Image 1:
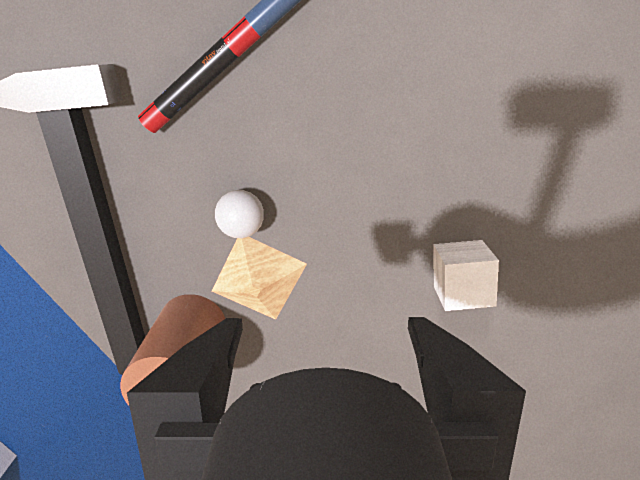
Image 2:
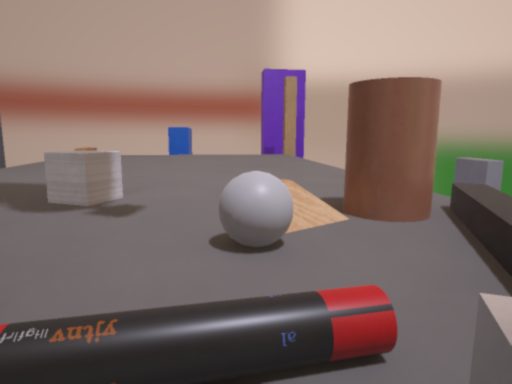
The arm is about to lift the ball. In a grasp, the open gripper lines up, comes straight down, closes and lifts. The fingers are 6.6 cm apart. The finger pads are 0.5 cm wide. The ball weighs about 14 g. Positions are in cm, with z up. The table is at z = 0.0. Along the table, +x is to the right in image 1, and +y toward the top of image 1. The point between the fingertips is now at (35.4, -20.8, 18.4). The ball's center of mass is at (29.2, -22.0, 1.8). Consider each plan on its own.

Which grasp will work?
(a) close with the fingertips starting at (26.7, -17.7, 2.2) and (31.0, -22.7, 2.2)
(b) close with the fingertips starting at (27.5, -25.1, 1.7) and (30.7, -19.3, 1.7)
(b)

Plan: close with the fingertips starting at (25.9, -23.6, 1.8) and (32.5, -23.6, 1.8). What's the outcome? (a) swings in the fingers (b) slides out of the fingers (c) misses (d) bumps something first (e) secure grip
b

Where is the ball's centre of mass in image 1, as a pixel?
(239, 214)

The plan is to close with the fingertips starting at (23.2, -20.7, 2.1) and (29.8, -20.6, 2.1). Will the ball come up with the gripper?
No

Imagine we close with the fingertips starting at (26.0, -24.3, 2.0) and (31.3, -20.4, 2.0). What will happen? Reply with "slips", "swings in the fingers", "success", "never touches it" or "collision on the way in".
success

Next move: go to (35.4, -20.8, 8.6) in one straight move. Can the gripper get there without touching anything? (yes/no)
yes

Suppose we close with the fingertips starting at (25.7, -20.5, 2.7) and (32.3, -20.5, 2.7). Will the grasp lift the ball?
No.

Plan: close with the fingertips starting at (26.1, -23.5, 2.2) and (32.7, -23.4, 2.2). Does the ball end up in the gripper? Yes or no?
No

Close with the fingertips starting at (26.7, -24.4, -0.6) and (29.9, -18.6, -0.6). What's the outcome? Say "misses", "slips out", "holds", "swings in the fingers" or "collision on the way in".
collision on the way in

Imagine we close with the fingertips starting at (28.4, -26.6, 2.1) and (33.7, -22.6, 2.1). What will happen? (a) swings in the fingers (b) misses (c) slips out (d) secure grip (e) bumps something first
b

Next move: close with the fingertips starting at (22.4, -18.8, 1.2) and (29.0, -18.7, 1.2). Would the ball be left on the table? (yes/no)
yes
